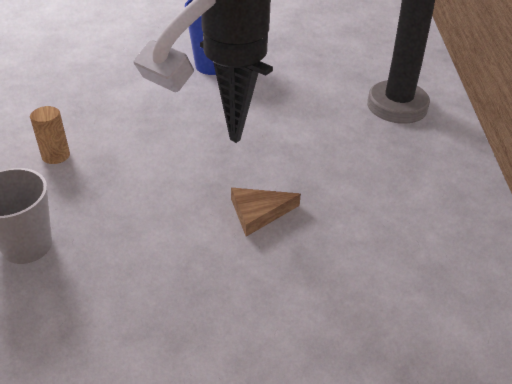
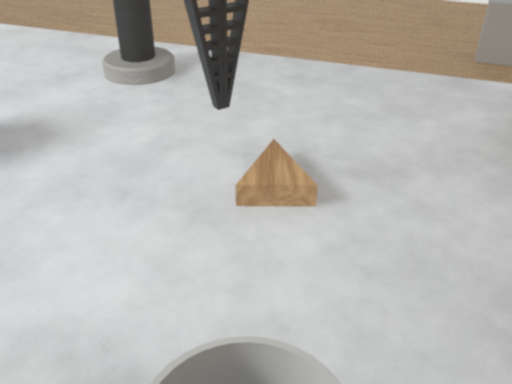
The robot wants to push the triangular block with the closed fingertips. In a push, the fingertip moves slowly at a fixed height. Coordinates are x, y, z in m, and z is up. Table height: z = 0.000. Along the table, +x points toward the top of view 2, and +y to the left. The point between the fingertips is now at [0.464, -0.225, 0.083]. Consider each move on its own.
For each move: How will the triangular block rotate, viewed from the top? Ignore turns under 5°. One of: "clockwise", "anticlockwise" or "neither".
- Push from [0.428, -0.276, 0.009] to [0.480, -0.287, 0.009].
anticlockwise
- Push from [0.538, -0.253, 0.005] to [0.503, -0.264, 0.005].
clockwise
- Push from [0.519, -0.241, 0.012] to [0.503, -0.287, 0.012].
clockwise
